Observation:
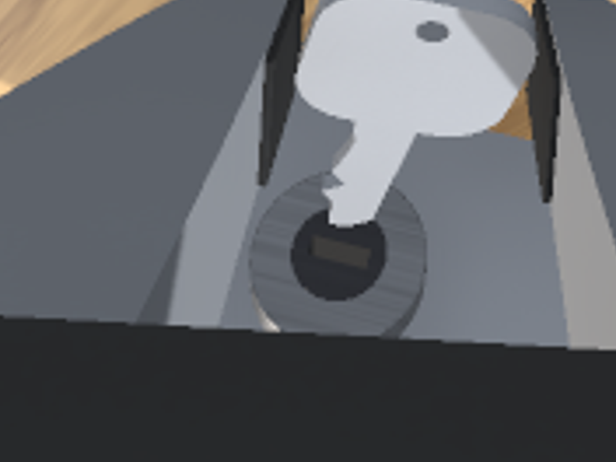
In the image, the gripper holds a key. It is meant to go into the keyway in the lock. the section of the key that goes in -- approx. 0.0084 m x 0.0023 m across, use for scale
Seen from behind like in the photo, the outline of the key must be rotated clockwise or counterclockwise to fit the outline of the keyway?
clockwise

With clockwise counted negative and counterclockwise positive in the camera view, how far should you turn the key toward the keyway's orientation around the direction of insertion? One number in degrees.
-11°

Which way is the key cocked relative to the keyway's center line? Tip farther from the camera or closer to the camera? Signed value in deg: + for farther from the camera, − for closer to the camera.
4

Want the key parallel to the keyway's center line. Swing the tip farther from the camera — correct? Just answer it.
No

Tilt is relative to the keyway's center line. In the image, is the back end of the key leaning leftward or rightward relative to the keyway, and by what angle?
Rightward, 13°

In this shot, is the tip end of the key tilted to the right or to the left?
It's tilted to the left.

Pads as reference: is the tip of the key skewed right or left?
Left
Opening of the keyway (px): (339, 251)
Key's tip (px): (338, 217)
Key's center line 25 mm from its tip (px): (381, 127)
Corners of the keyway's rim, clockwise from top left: (313, 235), (371, 249), (365, 269), (306, 254)
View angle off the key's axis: 28°
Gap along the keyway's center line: 11.1 mm
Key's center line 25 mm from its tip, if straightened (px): (339, 115)
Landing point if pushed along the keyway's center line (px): (338, 256)
